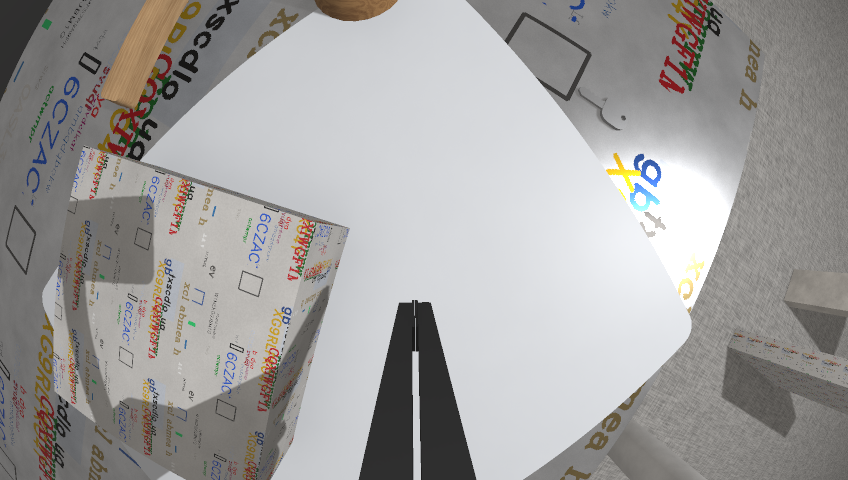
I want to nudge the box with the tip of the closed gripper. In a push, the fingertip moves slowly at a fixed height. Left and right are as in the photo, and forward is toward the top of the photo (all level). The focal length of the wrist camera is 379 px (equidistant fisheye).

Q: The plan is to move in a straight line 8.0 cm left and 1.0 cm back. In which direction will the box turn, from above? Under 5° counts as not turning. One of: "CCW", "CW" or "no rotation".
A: no rotation

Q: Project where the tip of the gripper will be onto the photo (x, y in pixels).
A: (238, 329)
